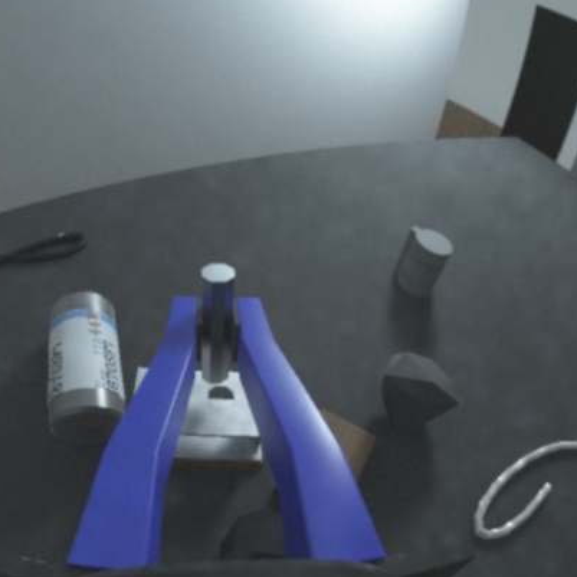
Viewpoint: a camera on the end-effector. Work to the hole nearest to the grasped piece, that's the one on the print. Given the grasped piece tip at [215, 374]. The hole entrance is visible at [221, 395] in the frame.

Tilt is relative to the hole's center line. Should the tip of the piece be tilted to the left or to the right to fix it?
The tip should be tilted to the left.
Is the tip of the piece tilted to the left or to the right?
The tip is tilted to the right.
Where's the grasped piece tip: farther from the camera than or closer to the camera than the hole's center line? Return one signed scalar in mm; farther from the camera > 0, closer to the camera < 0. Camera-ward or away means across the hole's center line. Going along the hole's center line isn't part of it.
3.2
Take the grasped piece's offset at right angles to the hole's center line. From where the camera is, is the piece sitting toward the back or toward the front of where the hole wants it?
back
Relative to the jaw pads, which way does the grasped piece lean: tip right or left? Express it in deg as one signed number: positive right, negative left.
1
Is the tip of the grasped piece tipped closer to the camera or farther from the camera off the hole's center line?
closer
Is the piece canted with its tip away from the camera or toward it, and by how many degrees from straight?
Tip toward the camera, 4°
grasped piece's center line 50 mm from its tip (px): [217, 285]
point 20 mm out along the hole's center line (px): [224, 369]
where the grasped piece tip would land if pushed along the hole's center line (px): [213, 389]
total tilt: 5 degrees
